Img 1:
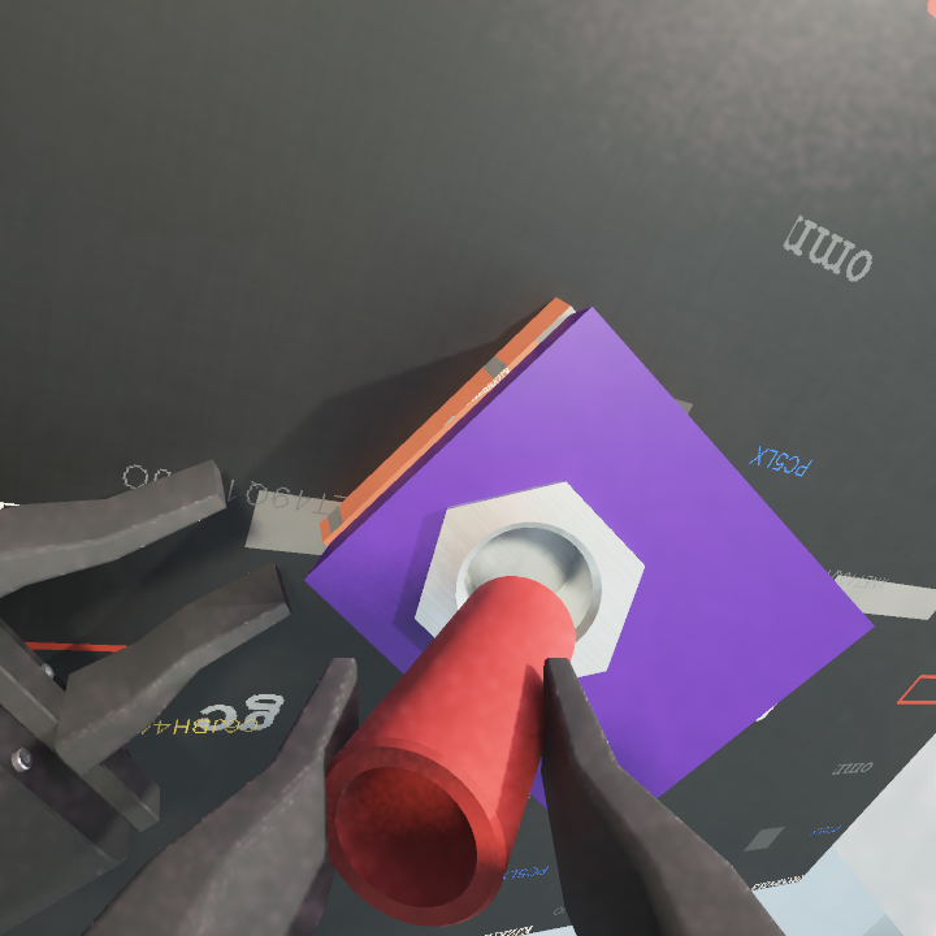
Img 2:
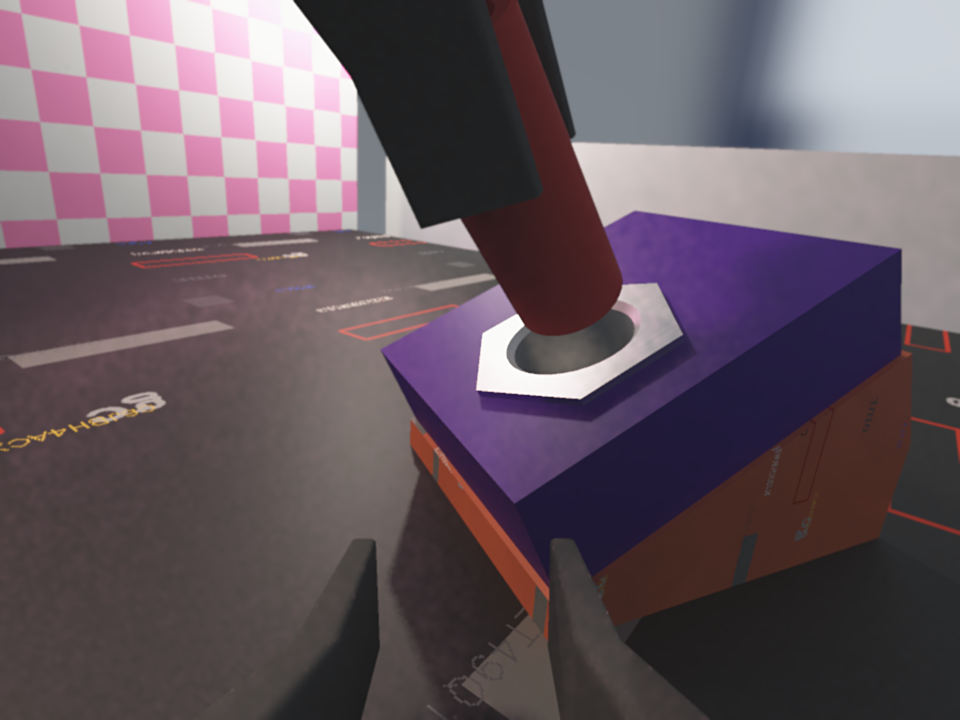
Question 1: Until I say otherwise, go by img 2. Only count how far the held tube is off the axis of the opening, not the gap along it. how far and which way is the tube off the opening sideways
2.4 mm right
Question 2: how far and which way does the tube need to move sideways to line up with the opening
2.4 mm left
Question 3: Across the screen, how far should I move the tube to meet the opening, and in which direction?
2.4 mm to the left
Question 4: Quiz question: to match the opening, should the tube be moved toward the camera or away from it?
Away from it
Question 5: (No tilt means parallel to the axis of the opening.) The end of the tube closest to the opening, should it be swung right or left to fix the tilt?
It should be swung left.
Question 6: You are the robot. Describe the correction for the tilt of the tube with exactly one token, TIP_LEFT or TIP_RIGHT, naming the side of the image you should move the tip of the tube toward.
TIP_LEFT
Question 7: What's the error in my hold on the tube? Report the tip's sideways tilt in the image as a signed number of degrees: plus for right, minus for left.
7°
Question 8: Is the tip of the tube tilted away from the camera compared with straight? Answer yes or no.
yes
